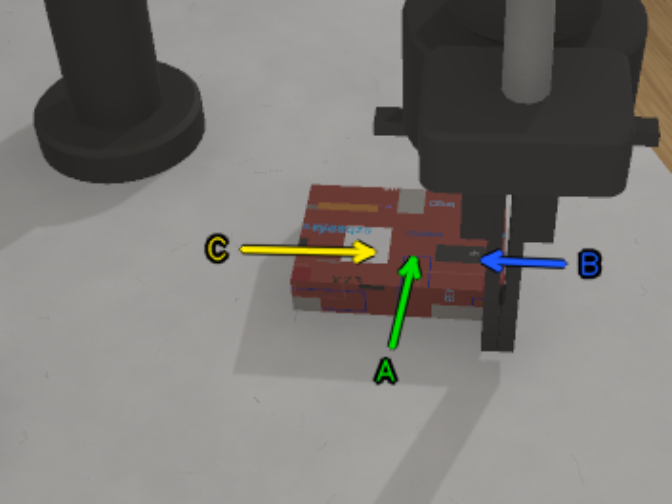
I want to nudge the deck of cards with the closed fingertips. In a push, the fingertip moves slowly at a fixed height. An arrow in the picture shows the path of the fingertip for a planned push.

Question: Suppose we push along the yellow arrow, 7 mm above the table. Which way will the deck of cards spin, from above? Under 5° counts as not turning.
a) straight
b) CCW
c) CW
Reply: a
